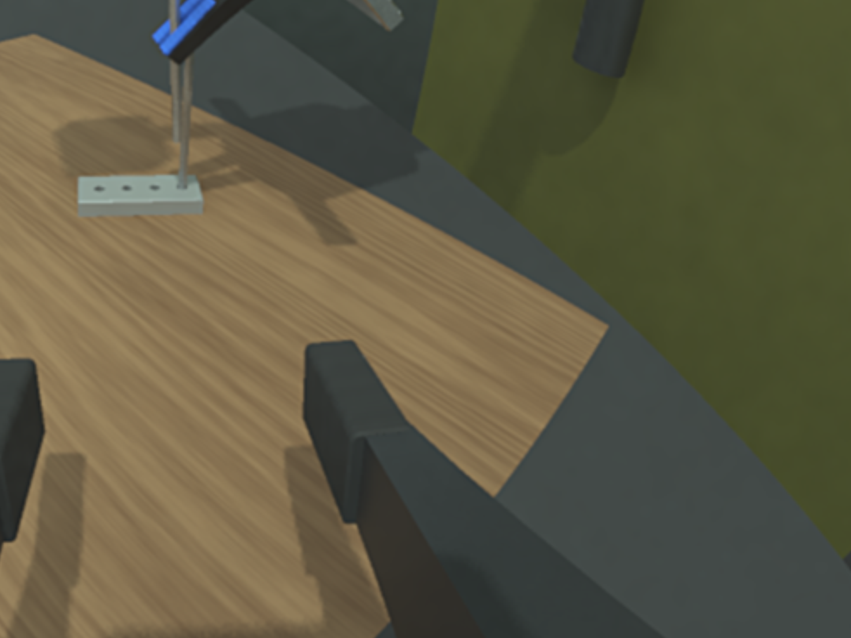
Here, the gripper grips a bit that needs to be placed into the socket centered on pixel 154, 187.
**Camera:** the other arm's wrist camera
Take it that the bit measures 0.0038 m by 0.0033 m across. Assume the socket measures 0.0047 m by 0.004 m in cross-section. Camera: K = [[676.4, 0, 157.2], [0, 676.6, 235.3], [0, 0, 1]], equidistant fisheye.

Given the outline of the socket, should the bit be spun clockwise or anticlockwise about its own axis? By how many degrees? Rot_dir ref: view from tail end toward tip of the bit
Hard to tell from this view: probably between 50 degrees clockwise and 32 degrees anticlockwise. A closer look or another angle would help.
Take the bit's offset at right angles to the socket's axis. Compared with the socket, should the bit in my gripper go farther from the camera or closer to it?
It should go farther from the camera.
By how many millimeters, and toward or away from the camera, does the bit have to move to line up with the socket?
9 mm away from the camera.
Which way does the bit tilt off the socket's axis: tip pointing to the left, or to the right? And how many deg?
3 degrees right
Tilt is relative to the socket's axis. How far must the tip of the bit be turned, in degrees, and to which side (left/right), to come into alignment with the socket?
3 degrees, left
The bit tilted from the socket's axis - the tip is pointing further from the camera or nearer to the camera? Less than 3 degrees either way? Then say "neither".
further
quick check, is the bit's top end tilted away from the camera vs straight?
no
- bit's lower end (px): (177,140)
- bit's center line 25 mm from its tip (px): (176,83)
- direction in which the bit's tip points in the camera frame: [0.03, 0.75, 0.66]
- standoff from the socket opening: 26 mm
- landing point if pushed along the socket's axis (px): (174,199)
